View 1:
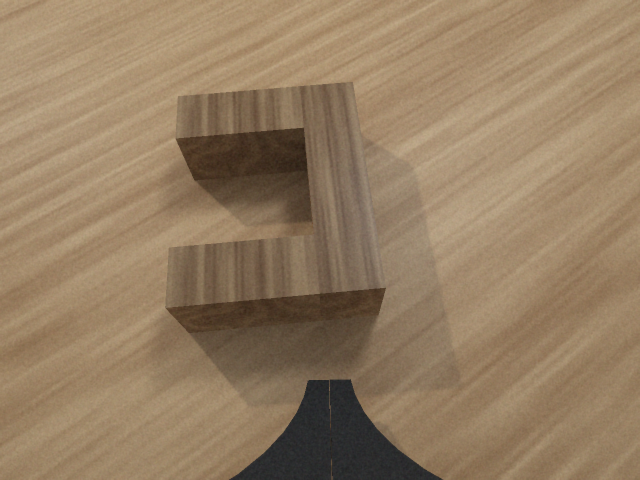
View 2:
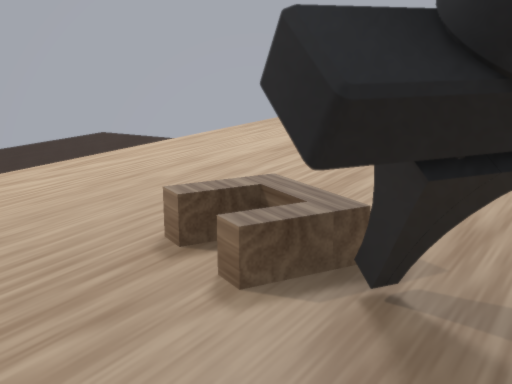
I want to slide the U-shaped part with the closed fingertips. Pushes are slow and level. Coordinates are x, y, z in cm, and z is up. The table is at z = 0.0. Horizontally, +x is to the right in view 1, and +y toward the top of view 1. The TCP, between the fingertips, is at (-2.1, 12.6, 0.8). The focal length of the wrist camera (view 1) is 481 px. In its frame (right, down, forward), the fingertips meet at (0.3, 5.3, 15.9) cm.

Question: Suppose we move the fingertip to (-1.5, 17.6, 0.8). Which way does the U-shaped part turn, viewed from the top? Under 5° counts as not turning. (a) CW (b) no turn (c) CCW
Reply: c

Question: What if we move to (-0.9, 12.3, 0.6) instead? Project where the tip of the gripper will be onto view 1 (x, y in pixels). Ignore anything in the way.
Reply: (365, 410)
